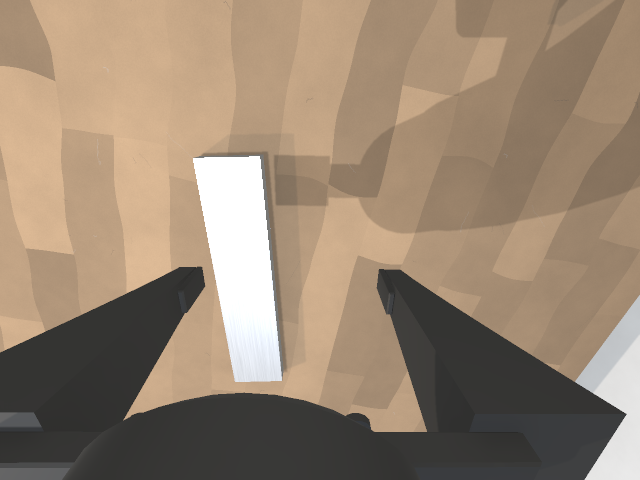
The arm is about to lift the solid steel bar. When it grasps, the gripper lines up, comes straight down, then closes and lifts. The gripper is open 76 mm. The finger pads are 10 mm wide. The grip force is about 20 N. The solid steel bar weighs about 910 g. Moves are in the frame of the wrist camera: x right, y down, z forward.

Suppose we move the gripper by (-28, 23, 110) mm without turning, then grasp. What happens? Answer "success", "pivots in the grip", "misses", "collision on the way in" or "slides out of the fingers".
collision on the way in

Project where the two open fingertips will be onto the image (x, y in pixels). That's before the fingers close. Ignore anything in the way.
(225, 286) and (316, 287)

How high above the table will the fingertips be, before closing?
7 mm

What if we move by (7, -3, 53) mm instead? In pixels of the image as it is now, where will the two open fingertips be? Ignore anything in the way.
(250, 259) and (371, 261)

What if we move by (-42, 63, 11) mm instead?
(125, 404) and (285, 405)

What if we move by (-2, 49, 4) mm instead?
(202, 383) and (370, 384)

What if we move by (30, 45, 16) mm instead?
(278, 363) and (430, 364)

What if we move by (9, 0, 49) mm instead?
(252, 266) and (376, 267)

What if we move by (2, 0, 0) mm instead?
(208, 276) and (382, 278)

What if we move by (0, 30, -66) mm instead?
(70, 469) and (442, 468)
